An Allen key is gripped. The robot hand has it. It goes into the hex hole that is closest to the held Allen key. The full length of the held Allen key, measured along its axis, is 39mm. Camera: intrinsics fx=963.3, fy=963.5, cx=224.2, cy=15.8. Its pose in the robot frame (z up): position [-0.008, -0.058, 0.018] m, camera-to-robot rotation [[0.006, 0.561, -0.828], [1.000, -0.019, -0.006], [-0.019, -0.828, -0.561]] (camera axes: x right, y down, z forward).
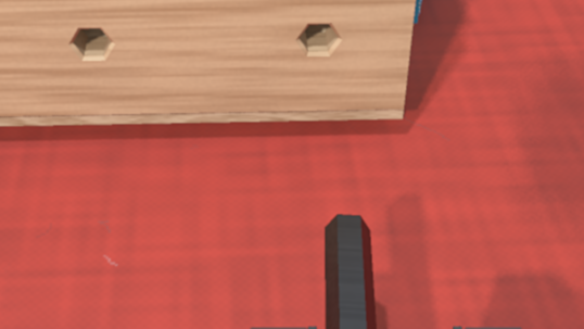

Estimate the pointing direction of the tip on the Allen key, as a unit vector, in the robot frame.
[-1.00, 0.08, -0.01]

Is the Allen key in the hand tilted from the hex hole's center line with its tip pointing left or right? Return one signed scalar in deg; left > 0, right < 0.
-5

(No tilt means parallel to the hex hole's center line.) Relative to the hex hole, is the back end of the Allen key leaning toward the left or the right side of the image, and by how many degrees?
Toward the left side, 5 degrees

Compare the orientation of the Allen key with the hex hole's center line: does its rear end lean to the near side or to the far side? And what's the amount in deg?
near side, 1 deg

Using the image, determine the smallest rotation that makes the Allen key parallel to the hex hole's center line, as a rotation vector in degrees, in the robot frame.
[0, 0, 5]

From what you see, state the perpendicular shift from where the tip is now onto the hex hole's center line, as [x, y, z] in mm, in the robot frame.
[0.0, 0.0, -0.3]

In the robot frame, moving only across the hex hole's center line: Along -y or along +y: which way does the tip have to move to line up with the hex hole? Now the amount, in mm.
0 mm

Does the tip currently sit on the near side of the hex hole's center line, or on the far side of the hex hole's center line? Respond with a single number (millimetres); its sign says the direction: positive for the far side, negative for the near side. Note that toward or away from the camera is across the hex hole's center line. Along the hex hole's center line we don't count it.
0
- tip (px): (347, 226)
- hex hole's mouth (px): (318, 40)
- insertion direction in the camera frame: [-0.01, -0.56, 0.83]

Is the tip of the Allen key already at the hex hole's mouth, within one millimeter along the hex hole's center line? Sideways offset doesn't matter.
no
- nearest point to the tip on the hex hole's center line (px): (347, 228)
